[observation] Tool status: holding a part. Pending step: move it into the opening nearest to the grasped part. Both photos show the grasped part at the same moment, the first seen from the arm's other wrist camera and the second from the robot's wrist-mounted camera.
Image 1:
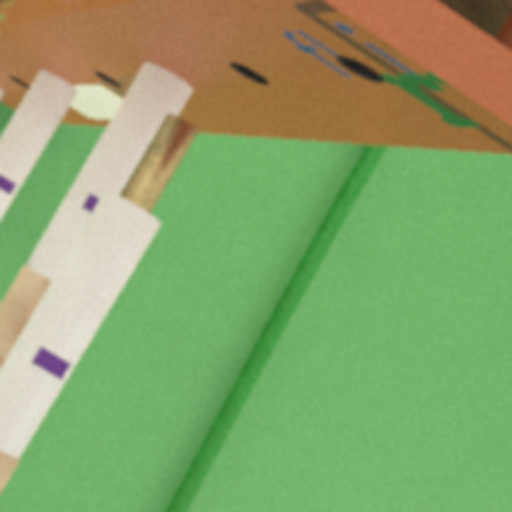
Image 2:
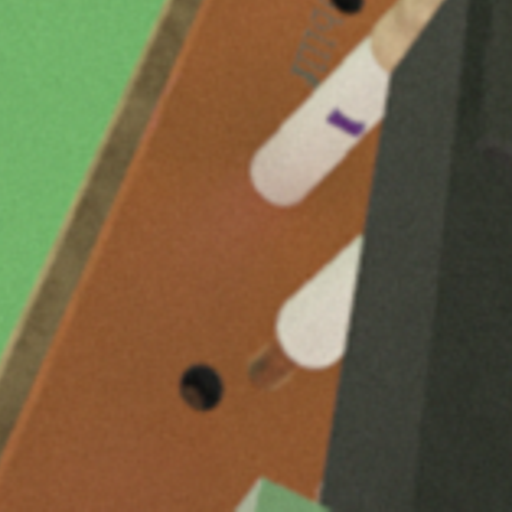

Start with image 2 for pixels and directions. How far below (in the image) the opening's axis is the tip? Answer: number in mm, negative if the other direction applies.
0.8
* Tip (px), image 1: (183, 122)
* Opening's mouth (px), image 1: (249, 73)
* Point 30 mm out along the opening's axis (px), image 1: (111, 304)
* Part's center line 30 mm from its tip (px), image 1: (45, 354)
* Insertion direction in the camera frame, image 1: [0.51, -0.86, 0.00]
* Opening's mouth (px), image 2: (201, 387)
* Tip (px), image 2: (265, 372)
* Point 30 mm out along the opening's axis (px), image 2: (324, 271)
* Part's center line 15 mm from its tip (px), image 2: (329, 315)
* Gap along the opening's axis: 8.5 mm
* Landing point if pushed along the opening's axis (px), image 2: (232, 402)
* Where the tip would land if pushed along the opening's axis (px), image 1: (222, 56)

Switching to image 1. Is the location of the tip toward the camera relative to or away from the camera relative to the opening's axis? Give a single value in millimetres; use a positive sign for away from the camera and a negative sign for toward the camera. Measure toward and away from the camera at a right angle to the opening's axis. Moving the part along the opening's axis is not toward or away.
-1.1

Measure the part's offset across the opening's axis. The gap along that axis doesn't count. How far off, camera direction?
1.1 mm too close to the camera.
